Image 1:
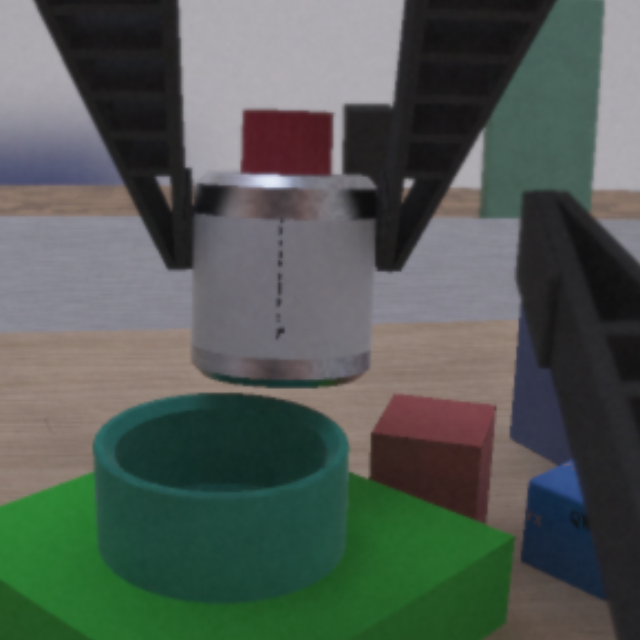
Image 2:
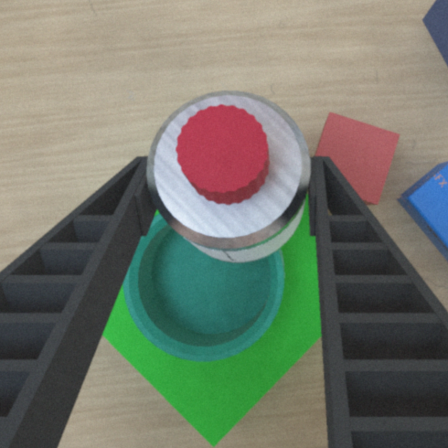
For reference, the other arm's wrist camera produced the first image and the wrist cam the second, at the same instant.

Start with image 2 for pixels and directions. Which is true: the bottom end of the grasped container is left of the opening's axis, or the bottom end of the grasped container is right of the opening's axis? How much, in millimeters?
right, 10.9 mm
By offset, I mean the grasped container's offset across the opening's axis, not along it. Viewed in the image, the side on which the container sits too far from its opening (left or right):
Right
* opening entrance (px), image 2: (203, 280)
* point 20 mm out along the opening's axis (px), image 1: (220, 333)
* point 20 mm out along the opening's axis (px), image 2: (190, 290)
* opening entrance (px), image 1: (221, 439)
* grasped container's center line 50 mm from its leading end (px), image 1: (288, 113)
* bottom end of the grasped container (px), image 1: (280, 373)
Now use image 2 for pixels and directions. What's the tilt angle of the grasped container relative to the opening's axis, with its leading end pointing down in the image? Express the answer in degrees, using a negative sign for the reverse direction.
11
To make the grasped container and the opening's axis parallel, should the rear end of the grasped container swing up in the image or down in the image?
down
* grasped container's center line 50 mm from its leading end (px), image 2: (222, 148)
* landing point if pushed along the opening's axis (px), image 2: (242, 200)
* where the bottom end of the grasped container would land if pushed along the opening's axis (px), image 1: (280, 392)
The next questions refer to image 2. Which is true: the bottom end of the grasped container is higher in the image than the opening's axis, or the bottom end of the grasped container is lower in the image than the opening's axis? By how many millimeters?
higher, 22.5 mm
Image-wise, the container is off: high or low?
High
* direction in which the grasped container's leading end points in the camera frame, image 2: [-0.02, 0.23, 0.97]
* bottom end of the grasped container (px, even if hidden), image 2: (240, 200)
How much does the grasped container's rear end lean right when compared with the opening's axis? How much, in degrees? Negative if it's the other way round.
1
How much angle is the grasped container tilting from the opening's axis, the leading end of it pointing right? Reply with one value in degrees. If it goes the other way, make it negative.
-1
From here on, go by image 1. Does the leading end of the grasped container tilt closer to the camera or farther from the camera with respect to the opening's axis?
closer
